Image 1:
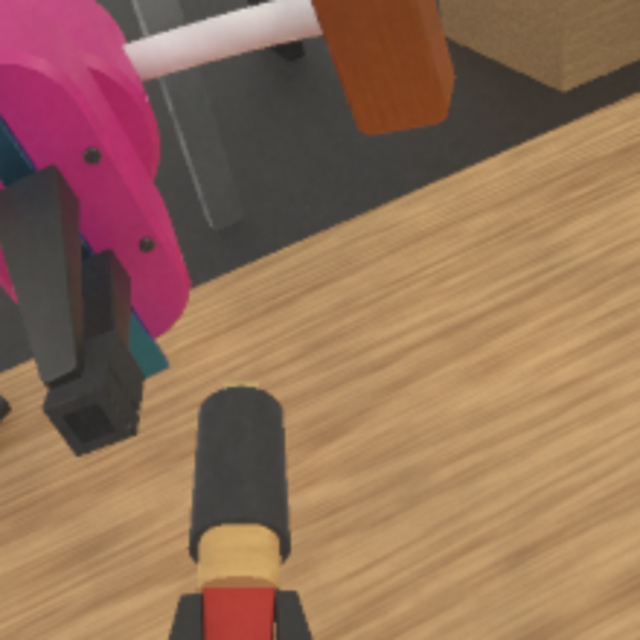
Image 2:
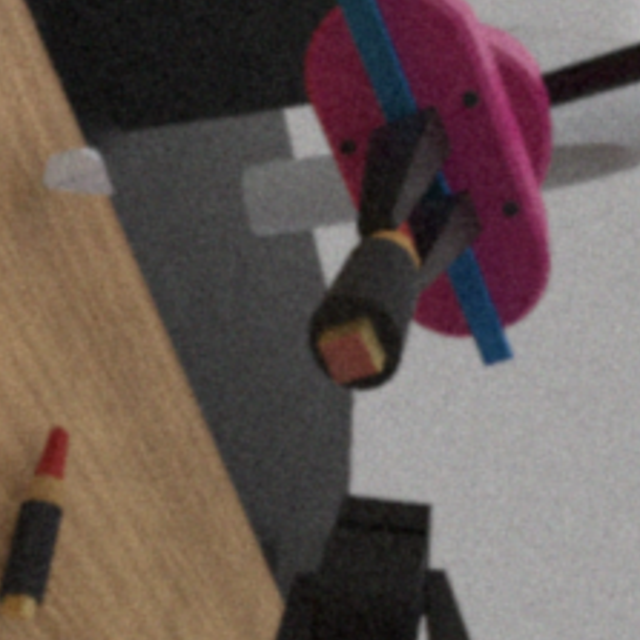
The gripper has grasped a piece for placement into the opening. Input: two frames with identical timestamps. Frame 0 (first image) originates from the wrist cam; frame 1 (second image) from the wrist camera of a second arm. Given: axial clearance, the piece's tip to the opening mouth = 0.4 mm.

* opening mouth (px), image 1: [89, 423]
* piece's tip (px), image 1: [241, 396]
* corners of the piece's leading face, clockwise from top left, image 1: [222, 382], [258, 382], [258, 409], [223, 409]
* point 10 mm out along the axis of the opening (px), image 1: [82, 455]
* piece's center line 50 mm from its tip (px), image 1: [239, 603]
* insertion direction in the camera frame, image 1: [-0.04, -0.52, 0.85]
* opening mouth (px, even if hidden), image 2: [387, 533]
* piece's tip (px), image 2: [348, 358]
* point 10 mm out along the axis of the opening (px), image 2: [396, 497]
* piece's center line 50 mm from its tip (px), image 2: [389, 261]
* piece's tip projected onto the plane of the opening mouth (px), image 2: [348, 359]
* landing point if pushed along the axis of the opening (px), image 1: [241, 394]

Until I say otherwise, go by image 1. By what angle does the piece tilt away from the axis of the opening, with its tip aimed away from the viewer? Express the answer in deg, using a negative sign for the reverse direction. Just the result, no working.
-3

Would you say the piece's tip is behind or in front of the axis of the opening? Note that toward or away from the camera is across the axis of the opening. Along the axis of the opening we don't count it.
in front

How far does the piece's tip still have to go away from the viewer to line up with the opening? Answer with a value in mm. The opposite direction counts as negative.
+11.0

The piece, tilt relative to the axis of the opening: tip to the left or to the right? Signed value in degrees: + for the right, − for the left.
+1

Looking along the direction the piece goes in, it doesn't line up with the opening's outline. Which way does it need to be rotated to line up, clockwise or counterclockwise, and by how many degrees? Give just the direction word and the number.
counterclockwise 23

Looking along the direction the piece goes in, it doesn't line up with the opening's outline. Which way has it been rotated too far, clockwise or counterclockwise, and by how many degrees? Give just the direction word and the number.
clockwise 23

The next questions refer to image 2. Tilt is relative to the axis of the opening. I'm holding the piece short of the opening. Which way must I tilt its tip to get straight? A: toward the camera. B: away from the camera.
B

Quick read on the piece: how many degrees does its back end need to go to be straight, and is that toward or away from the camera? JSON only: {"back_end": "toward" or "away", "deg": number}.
{"back_end": "toward", "deg": 3}

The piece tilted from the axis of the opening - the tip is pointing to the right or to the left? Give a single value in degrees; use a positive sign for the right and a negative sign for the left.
+1
